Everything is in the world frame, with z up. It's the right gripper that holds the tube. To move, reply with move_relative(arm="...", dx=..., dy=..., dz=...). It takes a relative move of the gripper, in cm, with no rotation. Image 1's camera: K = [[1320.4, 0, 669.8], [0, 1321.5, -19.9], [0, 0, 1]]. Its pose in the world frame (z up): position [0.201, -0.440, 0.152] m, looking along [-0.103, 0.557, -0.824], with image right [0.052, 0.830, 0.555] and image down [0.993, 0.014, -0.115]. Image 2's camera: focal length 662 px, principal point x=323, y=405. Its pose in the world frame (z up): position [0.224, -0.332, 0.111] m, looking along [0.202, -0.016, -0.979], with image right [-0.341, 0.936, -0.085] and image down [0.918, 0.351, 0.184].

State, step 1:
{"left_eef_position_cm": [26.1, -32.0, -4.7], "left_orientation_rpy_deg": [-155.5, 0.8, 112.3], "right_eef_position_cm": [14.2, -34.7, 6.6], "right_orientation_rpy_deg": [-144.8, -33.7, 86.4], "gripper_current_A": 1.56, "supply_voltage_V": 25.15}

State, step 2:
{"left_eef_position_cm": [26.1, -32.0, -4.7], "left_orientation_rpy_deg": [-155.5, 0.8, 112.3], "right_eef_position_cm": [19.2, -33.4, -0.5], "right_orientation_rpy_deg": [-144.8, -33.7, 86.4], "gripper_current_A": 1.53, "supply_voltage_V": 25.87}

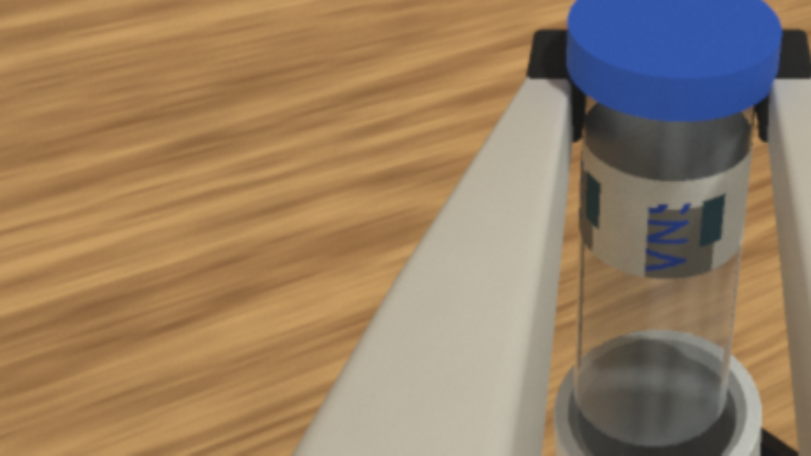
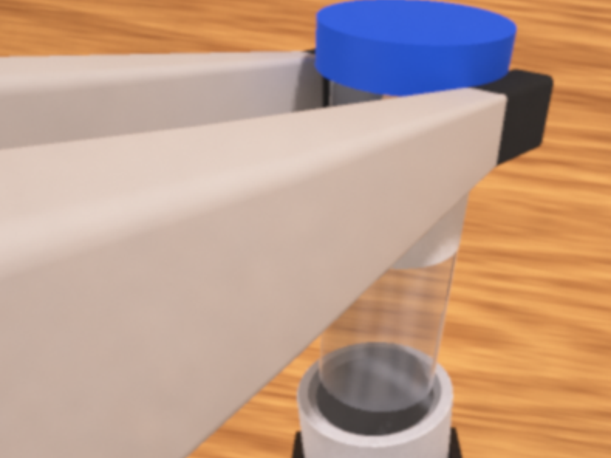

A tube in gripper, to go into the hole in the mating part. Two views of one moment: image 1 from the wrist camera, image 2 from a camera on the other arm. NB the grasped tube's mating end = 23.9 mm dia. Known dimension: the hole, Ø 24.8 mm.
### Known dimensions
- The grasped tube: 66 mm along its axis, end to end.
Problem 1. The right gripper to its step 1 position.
move_relative(arm="right", dx=-5.0, dy=-1.3, dz=7.1)
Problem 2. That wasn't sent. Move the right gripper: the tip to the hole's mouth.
move_relative(arm="right", dx=0.2, dy=0.0, dz=0.1)
